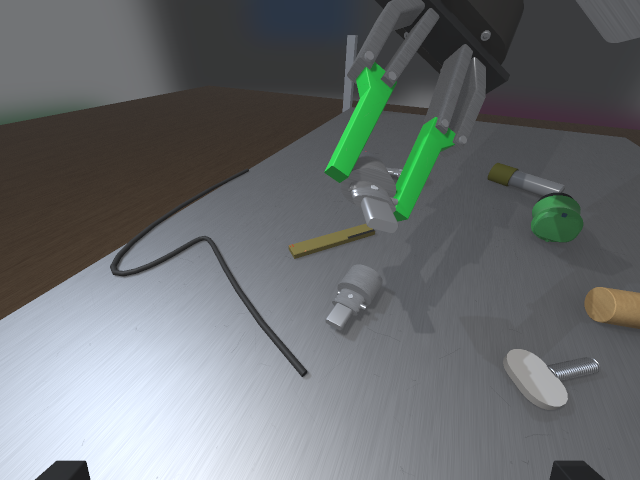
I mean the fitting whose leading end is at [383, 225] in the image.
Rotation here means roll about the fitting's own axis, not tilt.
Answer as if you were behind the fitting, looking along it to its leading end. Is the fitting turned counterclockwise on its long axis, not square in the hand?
no
